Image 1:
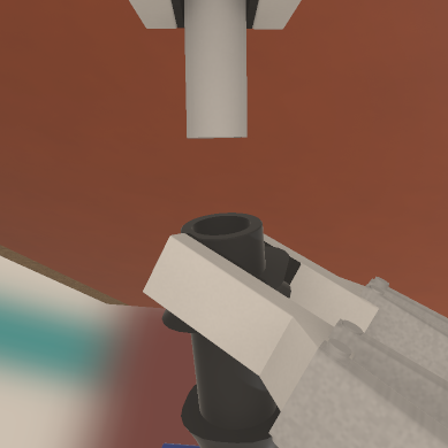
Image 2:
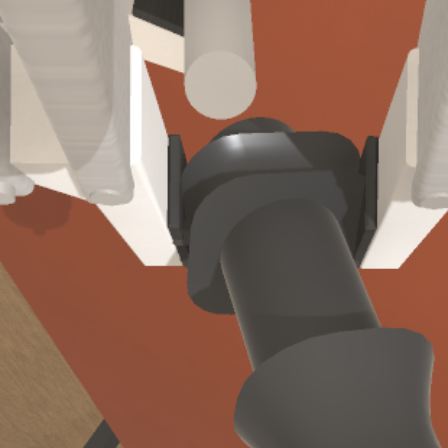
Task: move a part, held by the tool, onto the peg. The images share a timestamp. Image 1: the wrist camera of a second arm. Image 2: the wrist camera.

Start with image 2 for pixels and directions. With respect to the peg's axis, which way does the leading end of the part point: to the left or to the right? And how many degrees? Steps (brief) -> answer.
Leading end at (250, 166)
50 mm back along its center line: (325, 375)
If it were straight, that would be at (264, 383)
The difference has a component of 61.7 px to the right
At about 6.19 px/mm, that's 61.7 / 6.19 = 10.0 mm
Its tail end leans asin(10.0 / 50) = 12° that way, so its leading end points to the left
Answer: 12 degrees left
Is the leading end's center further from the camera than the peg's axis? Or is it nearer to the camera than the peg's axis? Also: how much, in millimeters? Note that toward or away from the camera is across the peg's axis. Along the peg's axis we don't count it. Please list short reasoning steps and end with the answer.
Image 2: leading end at (250, 166), peg at (220, 86)
Image 1: leading end at (221, 225), peg at (217, 137)
Let g be the gap along the axis, d the offset away from image 2's camera, and s the offset to the right in image 2
s ≈ 5.1 mm
In image 2 it looks 13.5 mm out along the axis: 0.56 g + 0.83 d - 0.02 s = 13.5
In image 1 it looks 22.3 mm out along the axis: 1.0 g + 0.01 d + 0.01 s = 22.3
Solving: g = 22.2 mm, d = 1.4 mm
Answer: 1.4 mm further
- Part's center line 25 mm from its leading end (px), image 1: (229, 312)
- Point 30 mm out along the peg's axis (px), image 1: (218, 259)
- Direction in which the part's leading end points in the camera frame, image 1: [-0.09, -0.95, -0.29]
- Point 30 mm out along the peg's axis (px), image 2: (224, 191)
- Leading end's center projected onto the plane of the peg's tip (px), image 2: (245, 91)
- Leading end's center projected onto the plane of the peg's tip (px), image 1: (220, 137)
